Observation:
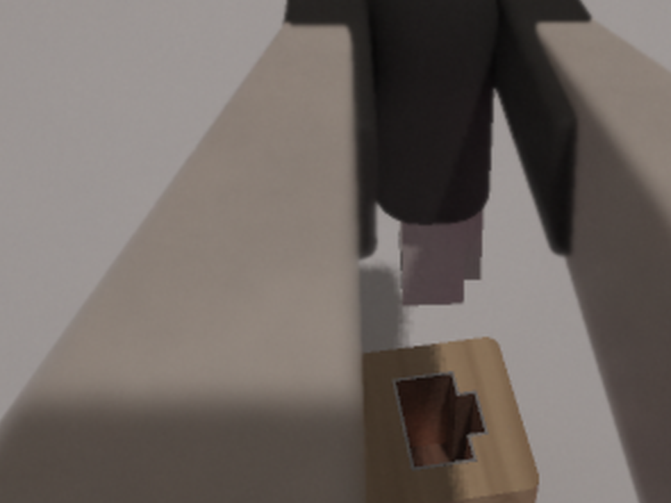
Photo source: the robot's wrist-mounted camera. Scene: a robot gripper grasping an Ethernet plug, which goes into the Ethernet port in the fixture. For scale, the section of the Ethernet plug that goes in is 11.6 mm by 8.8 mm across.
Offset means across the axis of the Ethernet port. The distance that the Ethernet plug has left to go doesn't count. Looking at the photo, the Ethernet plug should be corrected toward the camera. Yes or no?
Yes
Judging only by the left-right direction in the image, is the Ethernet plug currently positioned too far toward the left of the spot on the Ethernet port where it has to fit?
Yes
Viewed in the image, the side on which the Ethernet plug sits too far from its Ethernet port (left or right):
Left
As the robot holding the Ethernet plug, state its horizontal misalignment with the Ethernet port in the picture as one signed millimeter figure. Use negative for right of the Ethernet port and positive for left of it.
+1 mm
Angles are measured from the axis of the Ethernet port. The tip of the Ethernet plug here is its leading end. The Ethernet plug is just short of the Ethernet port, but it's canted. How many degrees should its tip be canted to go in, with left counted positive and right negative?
+2°
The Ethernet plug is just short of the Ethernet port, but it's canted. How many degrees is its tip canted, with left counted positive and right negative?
-2°
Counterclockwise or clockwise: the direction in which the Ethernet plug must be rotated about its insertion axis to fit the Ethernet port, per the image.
counterclockwise
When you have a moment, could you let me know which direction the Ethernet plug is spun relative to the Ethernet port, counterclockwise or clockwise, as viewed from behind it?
Clockwise
